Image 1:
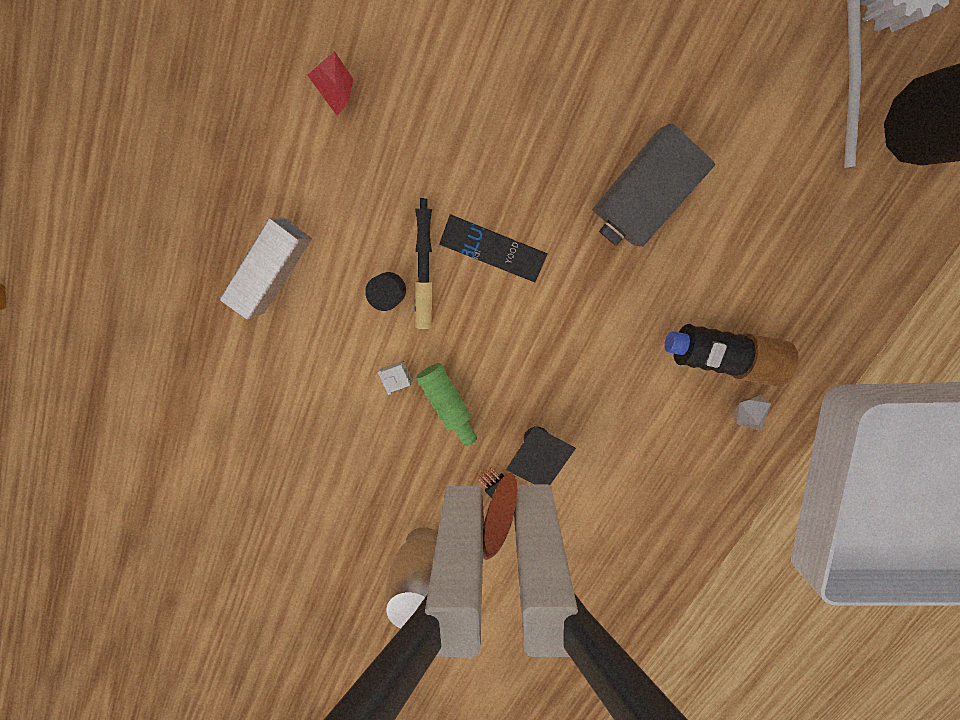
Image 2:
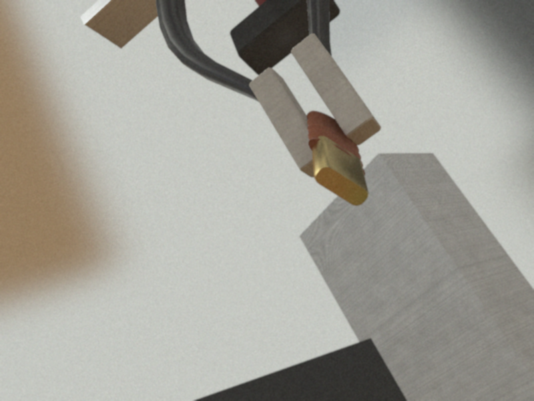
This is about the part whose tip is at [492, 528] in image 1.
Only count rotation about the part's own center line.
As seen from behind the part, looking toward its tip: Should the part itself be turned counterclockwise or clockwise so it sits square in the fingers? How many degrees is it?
counterclockwise, 18.2°
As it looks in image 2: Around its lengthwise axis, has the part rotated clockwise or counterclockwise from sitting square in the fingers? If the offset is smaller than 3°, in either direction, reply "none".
counterclockwise
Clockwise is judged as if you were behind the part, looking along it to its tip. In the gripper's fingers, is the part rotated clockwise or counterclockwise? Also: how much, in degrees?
clockwise, 18.2°
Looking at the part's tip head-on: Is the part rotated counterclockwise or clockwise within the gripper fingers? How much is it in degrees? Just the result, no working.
counterclockwise, 18.2°
